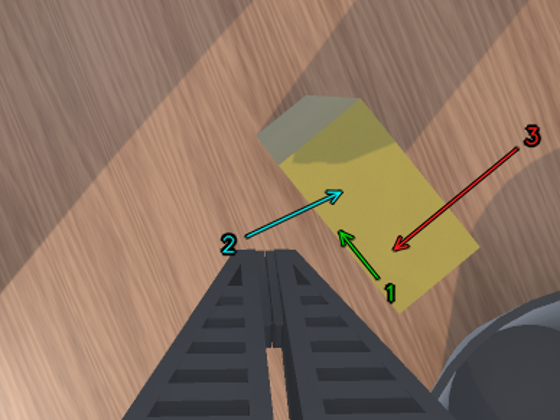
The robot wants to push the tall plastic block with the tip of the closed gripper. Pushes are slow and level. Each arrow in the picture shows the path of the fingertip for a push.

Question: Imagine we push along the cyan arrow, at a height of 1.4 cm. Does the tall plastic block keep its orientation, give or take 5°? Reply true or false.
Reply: false
